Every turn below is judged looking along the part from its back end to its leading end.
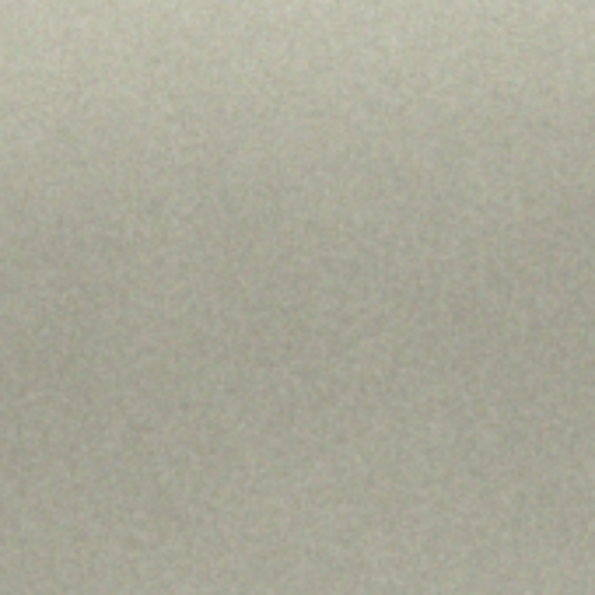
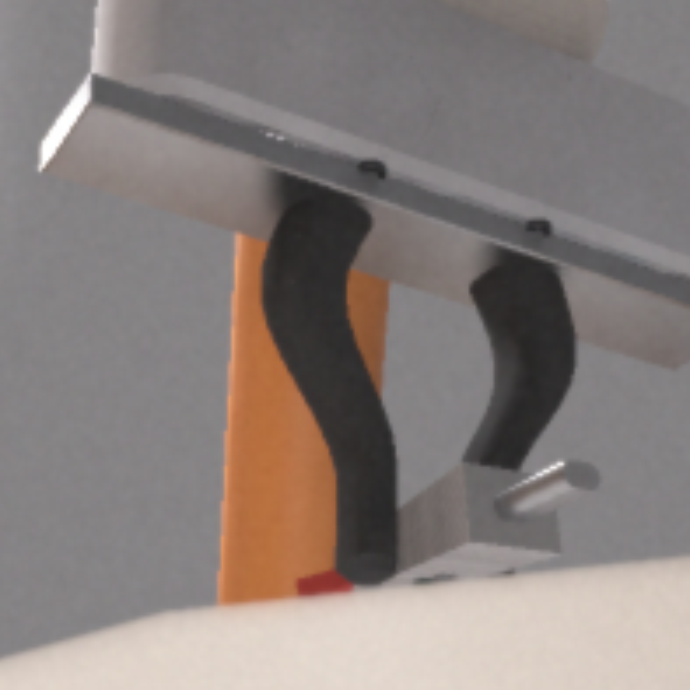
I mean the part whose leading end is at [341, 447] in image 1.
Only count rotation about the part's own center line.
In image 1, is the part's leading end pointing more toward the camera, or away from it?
away
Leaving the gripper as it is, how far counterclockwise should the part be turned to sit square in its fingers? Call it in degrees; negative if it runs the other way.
+6
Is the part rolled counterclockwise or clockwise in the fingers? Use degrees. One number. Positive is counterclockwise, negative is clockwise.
-6
